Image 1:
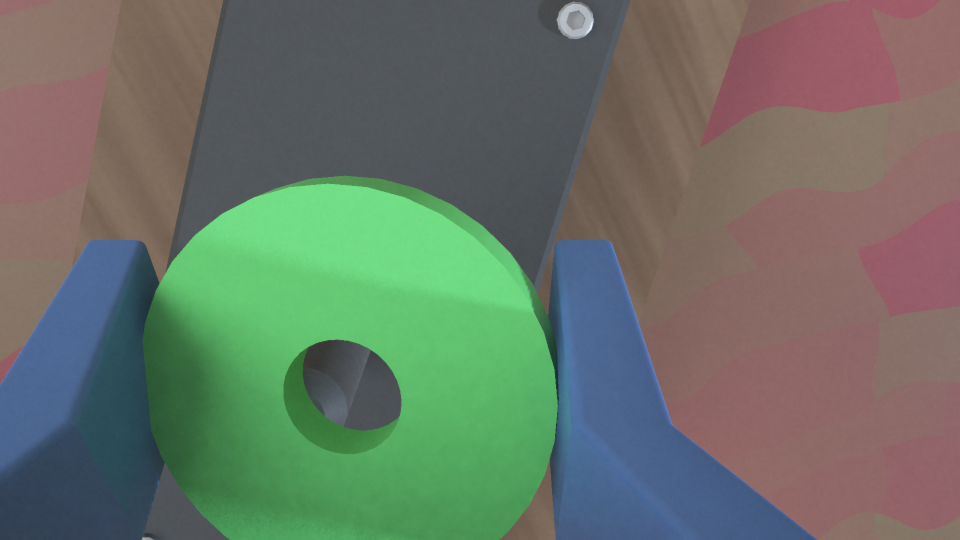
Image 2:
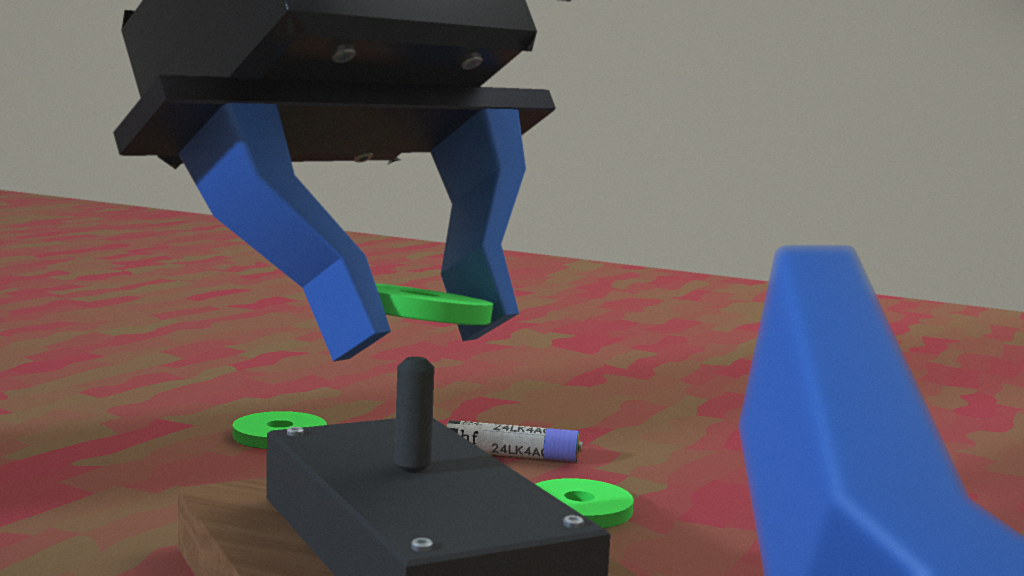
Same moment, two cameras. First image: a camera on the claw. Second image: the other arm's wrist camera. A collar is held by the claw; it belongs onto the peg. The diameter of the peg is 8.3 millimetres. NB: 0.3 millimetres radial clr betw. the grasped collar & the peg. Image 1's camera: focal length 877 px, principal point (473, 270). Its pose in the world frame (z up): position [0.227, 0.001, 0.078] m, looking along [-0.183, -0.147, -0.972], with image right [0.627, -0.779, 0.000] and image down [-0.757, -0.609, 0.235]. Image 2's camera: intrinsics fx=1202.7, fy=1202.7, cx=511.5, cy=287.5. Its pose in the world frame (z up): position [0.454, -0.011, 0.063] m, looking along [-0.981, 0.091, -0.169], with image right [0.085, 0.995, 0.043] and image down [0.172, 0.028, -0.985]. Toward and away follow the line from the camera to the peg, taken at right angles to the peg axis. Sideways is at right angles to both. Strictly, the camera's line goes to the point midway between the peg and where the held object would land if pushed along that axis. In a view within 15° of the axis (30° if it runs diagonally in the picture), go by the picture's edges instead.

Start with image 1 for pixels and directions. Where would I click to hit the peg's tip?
(300, 416)

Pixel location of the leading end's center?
(357, 377)

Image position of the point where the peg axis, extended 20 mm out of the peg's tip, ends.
(246, 526)

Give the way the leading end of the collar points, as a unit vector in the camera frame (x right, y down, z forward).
[0.15, -0.24, 0.96]

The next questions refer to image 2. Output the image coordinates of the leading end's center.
(416, 313)

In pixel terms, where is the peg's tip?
(416, 358)

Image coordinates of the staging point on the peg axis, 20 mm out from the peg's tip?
(418, 270)

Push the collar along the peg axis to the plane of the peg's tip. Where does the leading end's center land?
(415, 370)

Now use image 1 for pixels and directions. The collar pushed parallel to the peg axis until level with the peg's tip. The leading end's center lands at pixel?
(375, 328)

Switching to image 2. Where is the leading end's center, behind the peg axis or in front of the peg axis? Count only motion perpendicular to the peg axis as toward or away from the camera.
In front

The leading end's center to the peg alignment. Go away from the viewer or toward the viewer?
Away

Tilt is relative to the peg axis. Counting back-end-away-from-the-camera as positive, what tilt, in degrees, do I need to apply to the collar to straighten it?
-6 degrees

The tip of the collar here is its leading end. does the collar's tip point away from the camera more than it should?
no

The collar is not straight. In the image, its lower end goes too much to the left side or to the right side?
left
